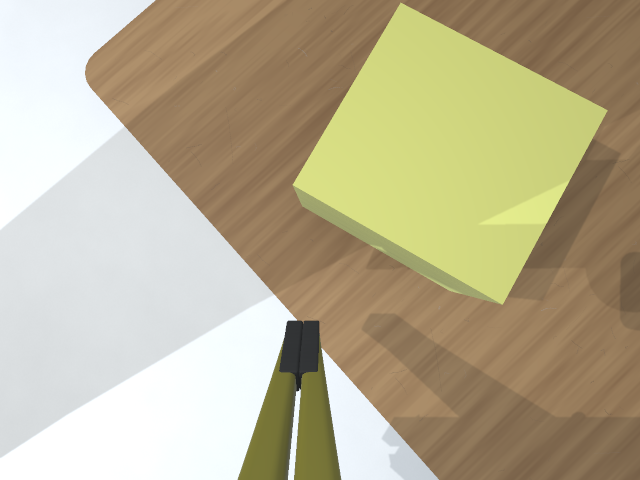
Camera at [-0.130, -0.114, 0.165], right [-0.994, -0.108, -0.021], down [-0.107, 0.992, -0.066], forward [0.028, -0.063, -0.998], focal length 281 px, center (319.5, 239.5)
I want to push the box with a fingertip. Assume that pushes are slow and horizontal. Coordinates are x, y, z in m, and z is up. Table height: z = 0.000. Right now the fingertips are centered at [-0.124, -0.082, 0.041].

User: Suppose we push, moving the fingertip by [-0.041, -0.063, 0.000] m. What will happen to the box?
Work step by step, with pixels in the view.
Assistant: The push goes from [303, 329] to [411, 196].
In the view, it goes mostly up.
The center of mass is at [428, 166]. Projected to the push's height, it's at [442, 154].
The push's line passes through the center of mass.
Pushing up, through the center of mass, slides it with almost no turn.
Answer: It slides along with almost no turn.

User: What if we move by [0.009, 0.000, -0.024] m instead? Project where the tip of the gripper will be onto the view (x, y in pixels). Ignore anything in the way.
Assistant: [289, 315]

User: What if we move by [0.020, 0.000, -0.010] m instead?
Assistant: [262, 319]

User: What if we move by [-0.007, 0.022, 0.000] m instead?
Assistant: [313, 383]
